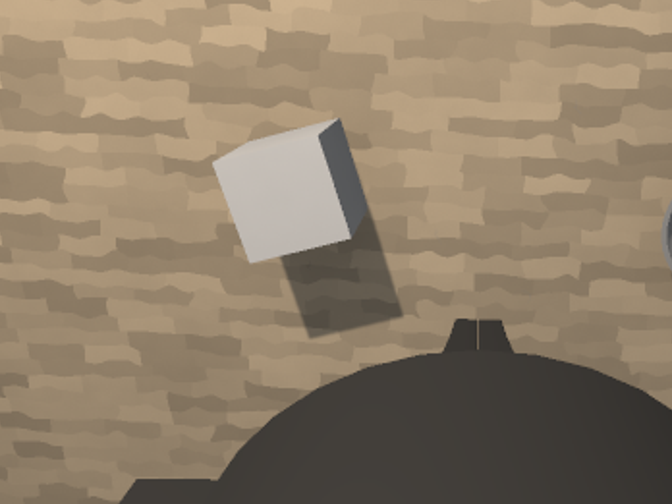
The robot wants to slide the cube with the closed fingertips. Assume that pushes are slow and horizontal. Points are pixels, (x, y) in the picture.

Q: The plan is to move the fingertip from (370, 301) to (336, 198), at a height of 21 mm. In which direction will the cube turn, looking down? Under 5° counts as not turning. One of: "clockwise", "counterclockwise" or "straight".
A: counterclockwise
